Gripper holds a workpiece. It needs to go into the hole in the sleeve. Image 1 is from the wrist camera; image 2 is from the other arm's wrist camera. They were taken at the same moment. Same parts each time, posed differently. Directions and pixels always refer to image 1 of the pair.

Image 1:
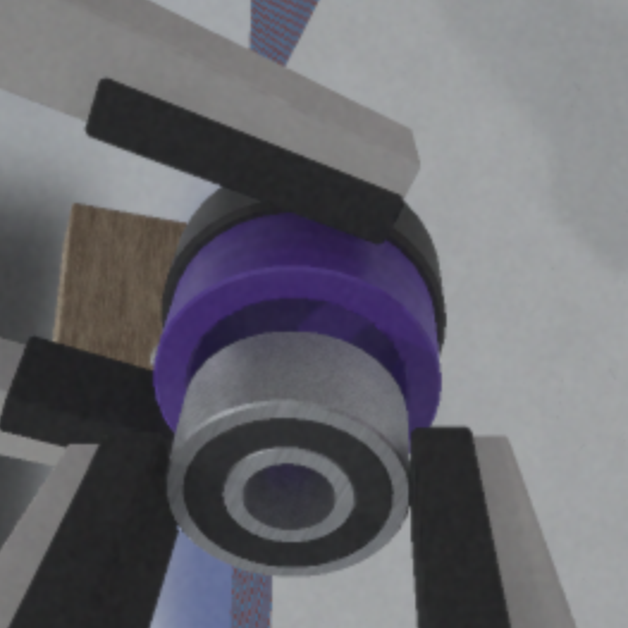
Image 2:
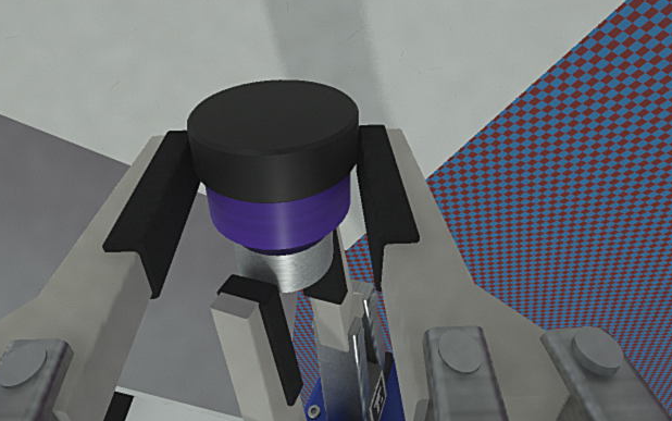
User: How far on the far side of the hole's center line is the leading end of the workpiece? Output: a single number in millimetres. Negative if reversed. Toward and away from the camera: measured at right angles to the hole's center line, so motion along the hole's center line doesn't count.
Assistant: 0.0
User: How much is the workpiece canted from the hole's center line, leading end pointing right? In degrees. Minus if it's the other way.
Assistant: 0.0
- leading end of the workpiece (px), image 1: (296, 422)
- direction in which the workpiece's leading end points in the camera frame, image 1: [-0.03, -0.59, 0.81]
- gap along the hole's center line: 5.5 mm

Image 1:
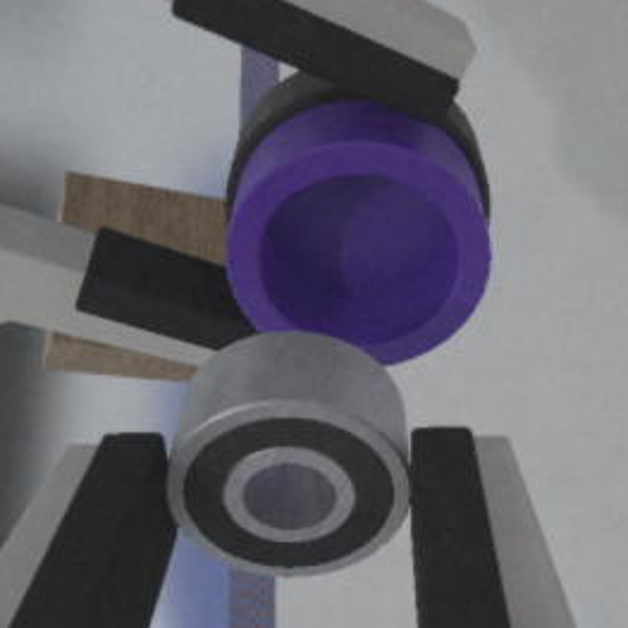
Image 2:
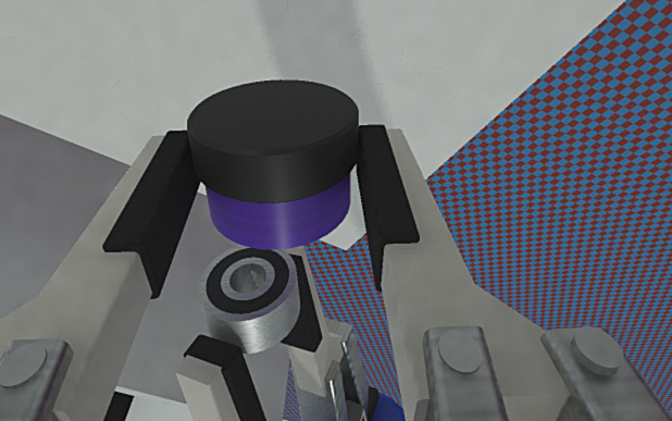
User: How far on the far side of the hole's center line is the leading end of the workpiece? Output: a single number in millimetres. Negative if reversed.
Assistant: +7.3
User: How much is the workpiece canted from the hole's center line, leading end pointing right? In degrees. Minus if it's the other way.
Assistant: -0.7
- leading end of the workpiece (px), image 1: (294, 423)
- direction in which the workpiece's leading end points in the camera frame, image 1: [-0.05, -0.59, 0.81]
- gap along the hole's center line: 20.9 mm
